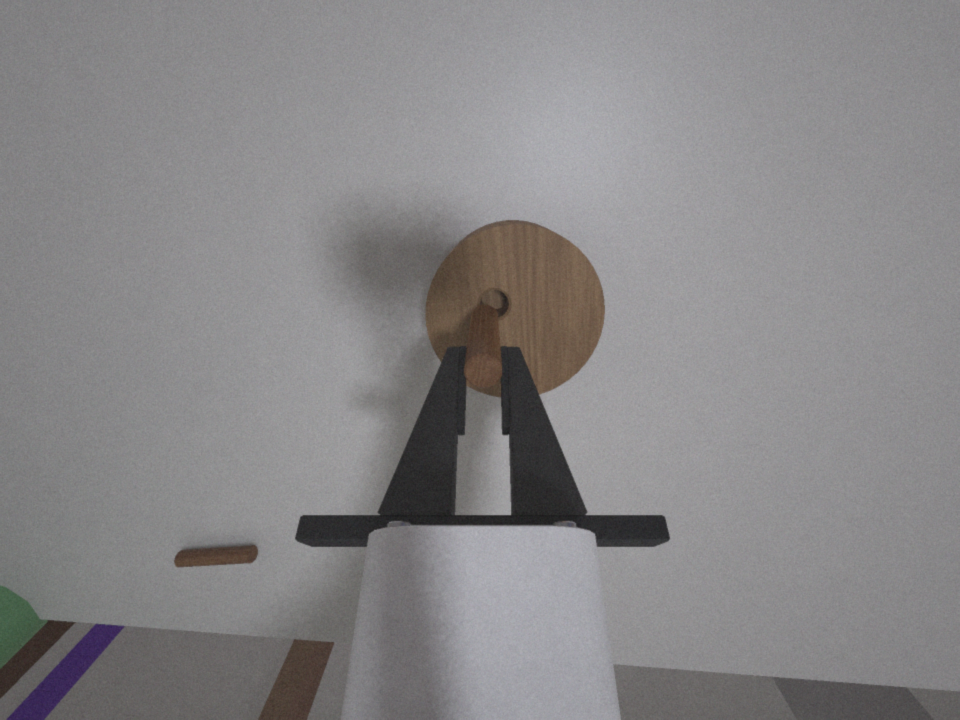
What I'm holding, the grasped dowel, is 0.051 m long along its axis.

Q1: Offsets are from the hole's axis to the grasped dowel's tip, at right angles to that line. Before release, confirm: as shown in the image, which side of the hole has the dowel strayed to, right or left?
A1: Left

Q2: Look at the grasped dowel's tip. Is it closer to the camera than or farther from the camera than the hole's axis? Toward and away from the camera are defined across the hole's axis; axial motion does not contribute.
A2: Farther

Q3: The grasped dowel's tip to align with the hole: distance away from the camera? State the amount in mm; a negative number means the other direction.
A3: -4.5

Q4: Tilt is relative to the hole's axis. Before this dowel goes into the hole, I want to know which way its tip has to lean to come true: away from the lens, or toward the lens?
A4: Away from the lens

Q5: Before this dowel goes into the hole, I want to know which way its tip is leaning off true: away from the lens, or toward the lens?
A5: Toward the lens

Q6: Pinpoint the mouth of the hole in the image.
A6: (494, 304)

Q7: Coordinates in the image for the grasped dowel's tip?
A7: (484, 317)

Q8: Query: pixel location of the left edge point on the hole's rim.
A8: (479, 304)

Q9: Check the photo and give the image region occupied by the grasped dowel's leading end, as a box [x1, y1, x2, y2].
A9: [472, 305, 496, 328]

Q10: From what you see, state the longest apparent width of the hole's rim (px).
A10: 29 px

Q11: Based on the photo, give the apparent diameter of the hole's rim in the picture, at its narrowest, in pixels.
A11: 28 px

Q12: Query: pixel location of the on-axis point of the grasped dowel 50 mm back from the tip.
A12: (483, 370)

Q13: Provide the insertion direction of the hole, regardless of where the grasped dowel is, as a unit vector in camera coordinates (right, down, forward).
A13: [0.02, -0.40, 0.92]

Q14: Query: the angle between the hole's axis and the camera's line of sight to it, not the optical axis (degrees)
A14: 14 degrees

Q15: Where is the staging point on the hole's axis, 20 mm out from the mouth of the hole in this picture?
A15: (494, 318)

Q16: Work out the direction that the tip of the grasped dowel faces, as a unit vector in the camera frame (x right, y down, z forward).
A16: [0.00, -0.42, 0.91]

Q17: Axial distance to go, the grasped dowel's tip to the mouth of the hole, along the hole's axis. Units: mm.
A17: Unclear when looking along the axis: about 0 to 9 mm. A look from the side would help.

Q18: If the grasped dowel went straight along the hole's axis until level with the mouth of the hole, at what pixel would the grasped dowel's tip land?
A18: (484, 315)

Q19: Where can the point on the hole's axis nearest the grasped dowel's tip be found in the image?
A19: (494, 306)

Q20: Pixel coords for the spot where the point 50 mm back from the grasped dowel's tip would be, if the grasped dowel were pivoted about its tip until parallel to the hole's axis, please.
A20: (481, 365)
